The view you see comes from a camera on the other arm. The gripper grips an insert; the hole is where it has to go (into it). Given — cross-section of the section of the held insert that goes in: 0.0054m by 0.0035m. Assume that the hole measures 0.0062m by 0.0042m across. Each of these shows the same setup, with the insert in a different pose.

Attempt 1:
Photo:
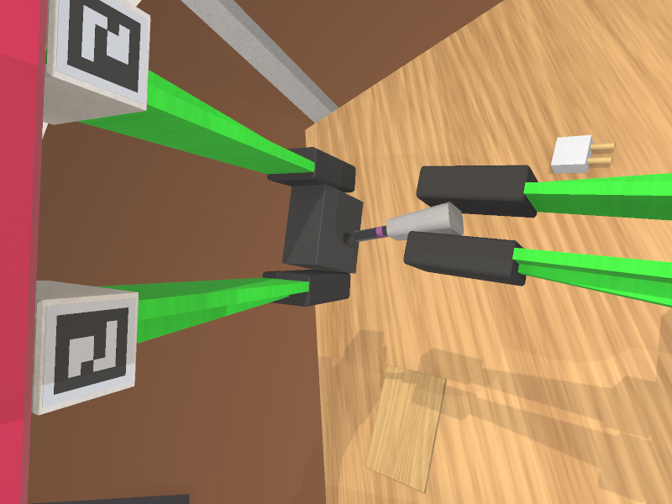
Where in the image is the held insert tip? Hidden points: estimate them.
(356, 236)

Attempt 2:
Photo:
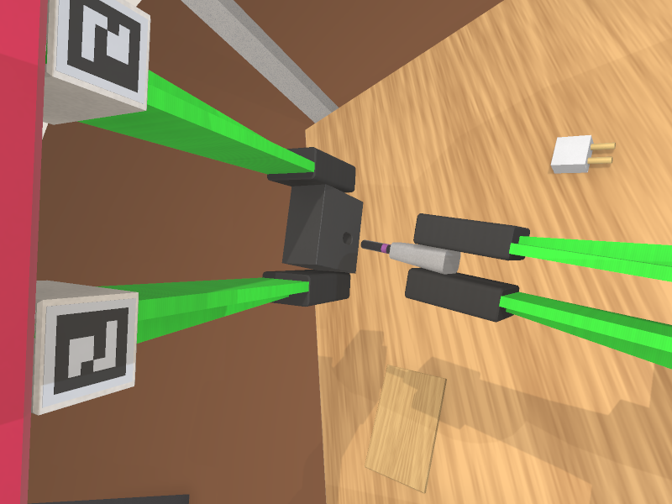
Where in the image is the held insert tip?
(364, 244)

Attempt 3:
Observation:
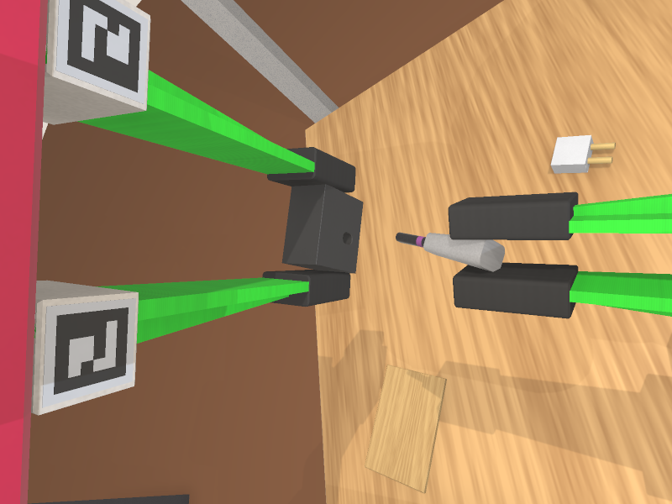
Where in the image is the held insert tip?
(400, 237)

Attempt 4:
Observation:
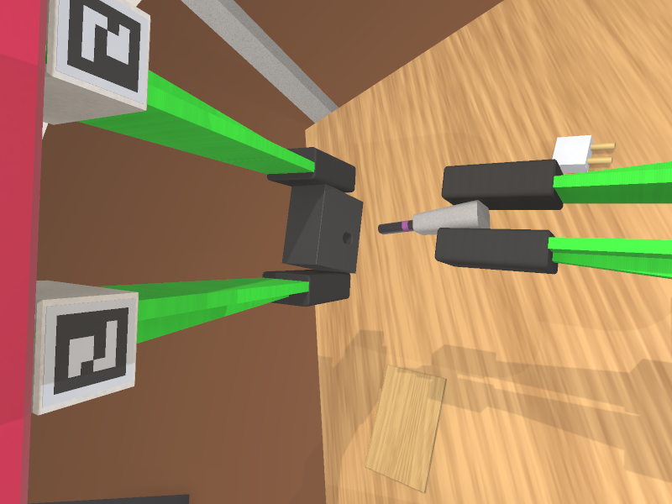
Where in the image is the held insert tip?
(381, 229)

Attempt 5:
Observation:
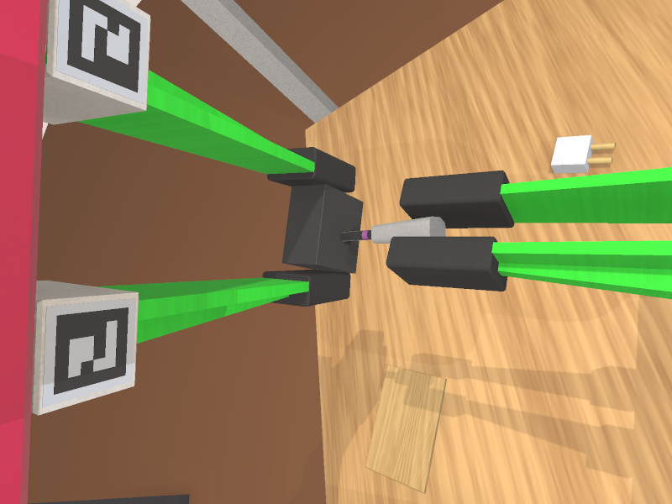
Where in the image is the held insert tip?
(343, 236)

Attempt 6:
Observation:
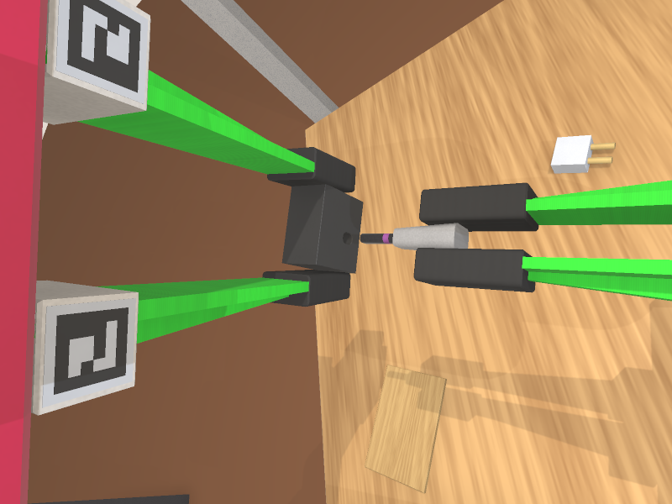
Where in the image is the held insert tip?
(363, 238)

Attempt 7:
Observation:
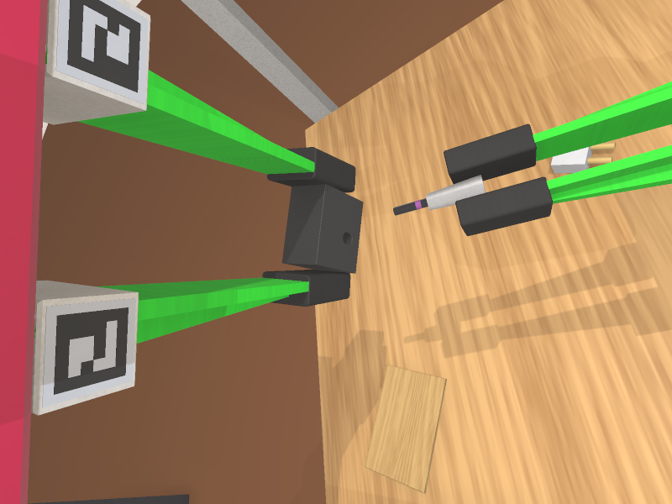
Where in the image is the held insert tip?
(394, 211)

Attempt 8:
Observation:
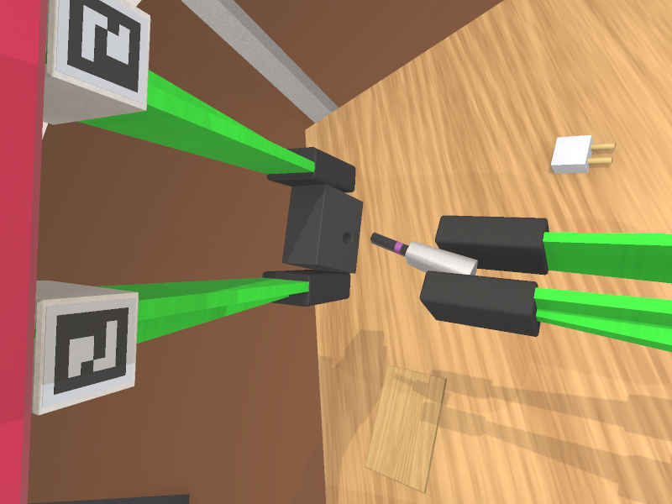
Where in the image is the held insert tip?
(373, 237)
